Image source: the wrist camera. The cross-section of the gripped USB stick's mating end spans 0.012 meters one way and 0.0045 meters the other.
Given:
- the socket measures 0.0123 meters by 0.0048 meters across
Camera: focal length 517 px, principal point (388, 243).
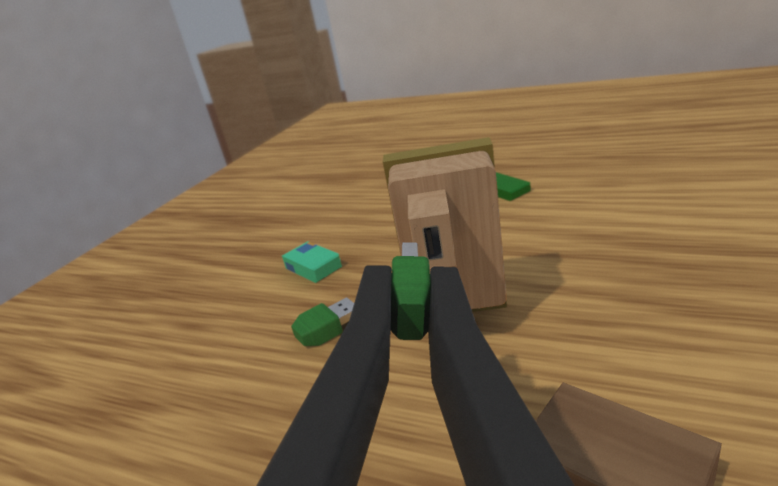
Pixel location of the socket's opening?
(433, 243)

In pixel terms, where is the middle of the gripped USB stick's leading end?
(409, 259)

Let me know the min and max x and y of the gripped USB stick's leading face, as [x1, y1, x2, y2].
[401, 242, 417, 276]

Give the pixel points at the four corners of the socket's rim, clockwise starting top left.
(423, 228), (437, 226), (442, 257), (428, 259)

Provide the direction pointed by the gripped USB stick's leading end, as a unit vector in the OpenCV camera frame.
[0.02, -0.48, 0.88]

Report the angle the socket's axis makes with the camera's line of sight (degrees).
29

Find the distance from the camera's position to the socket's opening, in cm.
17.7 cm

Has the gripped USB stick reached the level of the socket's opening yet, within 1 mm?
no

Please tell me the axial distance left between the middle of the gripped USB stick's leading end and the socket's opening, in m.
0.0221

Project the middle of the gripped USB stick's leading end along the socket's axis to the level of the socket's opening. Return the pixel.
(408, 226)

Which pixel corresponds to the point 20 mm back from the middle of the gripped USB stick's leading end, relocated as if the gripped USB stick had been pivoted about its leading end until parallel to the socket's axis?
(410, 298)

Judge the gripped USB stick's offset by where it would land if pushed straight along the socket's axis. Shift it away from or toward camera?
Away

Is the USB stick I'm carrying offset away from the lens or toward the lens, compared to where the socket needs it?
It's offset toward the lens.

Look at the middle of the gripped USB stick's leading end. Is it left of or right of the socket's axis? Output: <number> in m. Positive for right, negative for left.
-0.0079

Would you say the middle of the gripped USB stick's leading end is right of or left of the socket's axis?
left

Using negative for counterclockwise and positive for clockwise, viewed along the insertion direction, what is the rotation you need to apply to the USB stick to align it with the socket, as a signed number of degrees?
-11°

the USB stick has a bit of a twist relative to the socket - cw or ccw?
cw
